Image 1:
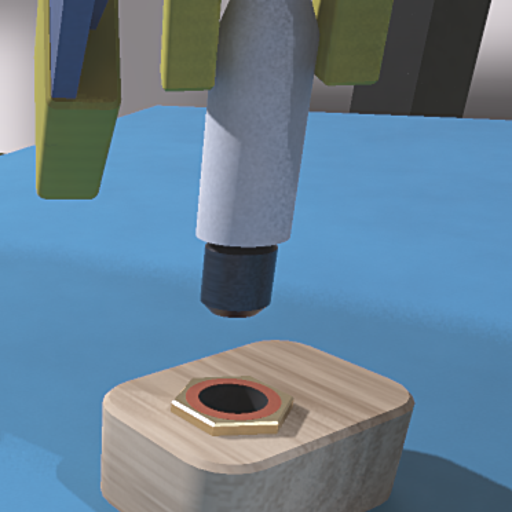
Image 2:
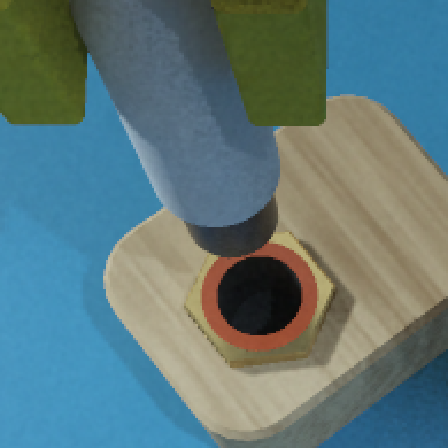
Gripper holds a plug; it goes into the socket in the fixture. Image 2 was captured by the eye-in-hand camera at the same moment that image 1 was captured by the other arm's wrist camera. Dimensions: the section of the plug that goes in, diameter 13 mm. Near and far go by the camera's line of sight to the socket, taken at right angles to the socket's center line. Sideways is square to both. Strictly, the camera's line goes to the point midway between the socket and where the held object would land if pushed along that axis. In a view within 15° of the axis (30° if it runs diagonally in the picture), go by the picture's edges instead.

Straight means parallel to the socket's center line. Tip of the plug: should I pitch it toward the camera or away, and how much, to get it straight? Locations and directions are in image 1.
Away, 2°
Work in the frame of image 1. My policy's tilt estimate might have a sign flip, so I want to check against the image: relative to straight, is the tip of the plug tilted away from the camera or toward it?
The tip is tilted toward the camera.
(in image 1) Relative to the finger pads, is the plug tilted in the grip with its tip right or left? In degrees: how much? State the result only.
1° left
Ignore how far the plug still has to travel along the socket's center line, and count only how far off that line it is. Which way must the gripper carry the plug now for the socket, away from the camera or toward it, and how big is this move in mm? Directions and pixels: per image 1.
Toward the camera, 4.0 mm.
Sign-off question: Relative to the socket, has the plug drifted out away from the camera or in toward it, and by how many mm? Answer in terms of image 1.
Out away from the camera, 4.0 mm
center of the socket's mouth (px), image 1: [232, 398]
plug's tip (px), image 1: [233, 310]
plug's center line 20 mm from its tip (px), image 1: [246, 200]
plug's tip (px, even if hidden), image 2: [234, 222]
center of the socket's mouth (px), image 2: [259, 295]
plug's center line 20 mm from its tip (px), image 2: [206, 141]
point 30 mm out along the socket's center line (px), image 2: [225, 203]
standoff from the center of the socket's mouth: 16.5 mm
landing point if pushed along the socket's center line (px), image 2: [252, 270]
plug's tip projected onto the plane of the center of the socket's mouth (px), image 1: [224, 388]
